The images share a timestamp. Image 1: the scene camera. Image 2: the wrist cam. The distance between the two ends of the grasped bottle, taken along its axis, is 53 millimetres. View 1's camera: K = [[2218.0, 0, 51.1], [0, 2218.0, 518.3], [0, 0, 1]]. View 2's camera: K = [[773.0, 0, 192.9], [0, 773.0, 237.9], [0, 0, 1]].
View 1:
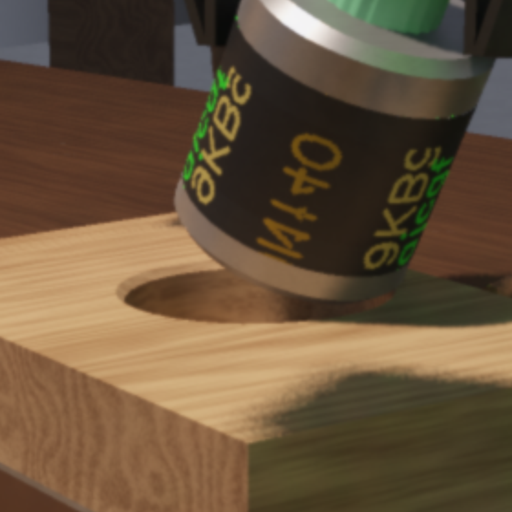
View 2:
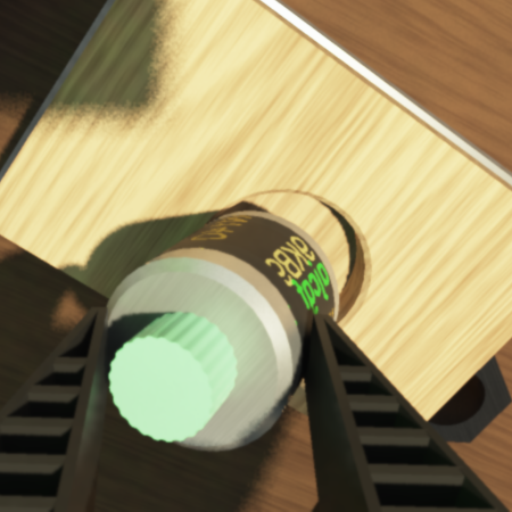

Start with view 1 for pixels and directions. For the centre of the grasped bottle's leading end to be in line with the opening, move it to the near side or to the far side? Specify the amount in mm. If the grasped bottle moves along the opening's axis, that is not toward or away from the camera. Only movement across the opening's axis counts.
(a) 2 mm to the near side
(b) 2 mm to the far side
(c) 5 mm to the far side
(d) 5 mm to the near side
b
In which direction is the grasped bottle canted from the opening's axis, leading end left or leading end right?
left
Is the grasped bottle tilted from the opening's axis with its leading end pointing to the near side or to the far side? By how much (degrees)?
far side, 16°
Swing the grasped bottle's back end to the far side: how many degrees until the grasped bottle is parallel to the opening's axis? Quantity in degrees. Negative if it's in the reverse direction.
16
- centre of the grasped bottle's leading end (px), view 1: (286, 242)
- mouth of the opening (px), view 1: (255, 289)
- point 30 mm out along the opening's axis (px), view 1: (255, 97)
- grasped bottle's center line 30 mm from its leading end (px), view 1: (352, 70)
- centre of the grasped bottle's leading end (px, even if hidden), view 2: (258, 289)
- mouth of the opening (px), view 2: (278, 276)
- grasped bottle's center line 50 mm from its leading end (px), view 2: (167, 381)
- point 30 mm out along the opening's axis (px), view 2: (293, 344)
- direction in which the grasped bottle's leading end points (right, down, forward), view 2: [0.38, -0.25, 0.89]
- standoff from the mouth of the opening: 8 mm
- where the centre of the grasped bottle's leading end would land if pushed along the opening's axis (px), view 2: (255, 274)
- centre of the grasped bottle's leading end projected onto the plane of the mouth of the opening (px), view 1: (286, 292)
